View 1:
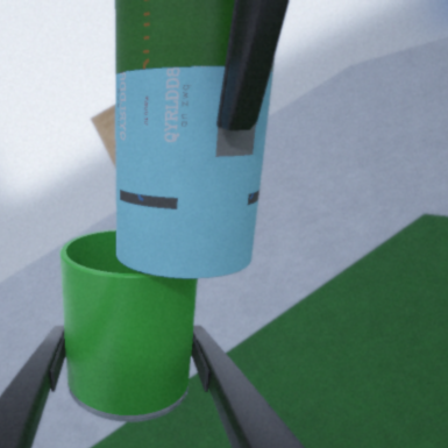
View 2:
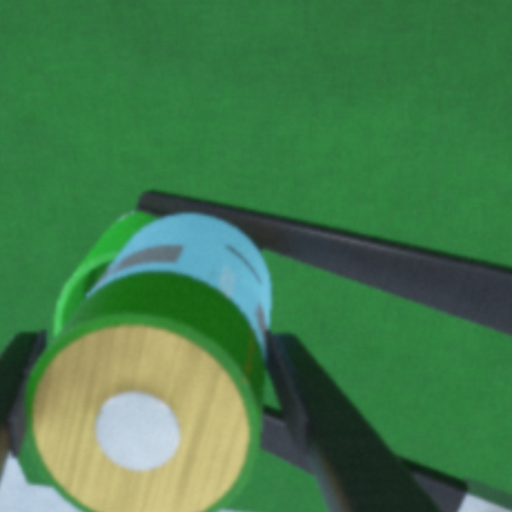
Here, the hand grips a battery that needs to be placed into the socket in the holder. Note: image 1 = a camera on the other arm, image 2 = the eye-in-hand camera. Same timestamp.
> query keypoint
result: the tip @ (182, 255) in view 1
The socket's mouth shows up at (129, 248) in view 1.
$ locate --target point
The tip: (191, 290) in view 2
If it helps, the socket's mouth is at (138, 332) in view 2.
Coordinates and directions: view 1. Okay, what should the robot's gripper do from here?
Tilt the battery's rear end 2° towards the camera, pivoting on its tip. Shift the battery 14 mm left and 7 mm away from the camera. Then guide it straight in.
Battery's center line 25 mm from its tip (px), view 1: (188, 151)
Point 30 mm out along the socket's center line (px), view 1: (131, 130)
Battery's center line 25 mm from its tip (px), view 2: (174, 333)
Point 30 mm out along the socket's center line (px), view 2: (114, 392)
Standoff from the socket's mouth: 1 mm
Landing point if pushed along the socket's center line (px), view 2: (191, 289)
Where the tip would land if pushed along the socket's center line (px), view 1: (182, 260)
